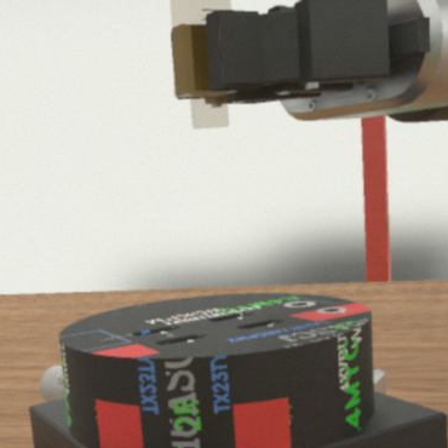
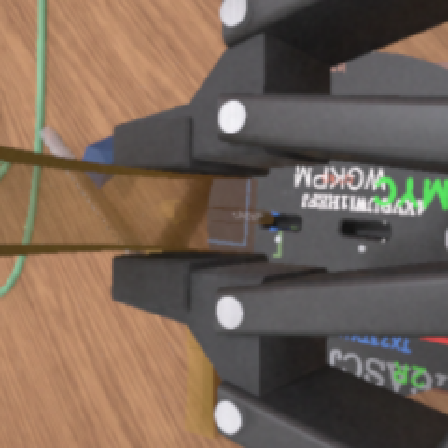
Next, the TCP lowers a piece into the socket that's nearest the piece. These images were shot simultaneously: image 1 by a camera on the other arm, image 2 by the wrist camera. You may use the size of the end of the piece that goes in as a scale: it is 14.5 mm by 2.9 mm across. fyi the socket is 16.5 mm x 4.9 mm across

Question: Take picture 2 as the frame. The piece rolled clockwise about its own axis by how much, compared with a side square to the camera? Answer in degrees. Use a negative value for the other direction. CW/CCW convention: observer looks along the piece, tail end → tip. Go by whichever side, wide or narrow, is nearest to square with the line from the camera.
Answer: -1
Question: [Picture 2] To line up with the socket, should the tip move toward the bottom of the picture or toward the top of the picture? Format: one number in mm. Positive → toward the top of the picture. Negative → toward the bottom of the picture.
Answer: -3.9
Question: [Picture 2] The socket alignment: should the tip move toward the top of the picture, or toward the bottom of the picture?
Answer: down
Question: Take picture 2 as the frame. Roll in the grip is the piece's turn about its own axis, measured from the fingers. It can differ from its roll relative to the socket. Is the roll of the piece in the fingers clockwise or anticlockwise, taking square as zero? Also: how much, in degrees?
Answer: 1° clockwise
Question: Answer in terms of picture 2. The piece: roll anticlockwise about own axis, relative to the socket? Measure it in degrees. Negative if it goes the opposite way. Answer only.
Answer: 2
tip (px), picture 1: (211, 127)
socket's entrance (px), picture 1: (231, 316)
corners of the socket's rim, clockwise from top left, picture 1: (208, 319), (246, 312), (253, 314), (215, 321)
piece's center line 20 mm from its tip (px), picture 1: (206, 69)
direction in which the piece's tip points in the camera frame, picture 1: [0.10, 0.98, 0.17]
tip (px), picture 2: (246, 216)
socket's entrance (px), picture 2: (363, 229)
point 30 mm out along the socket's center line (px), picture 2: (322, 231)
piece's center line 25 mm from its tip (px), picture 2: (172, 212)
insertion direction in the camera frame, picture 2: [0.61, -0.01, 0.79]
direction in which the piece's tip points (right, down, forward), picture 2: [0.61, 0.02, 0.79]
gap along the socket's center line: 68.6 mm
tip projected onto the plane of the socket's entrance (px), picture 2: (363, 217)
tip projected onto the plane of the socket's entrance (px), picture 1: (224, 315)
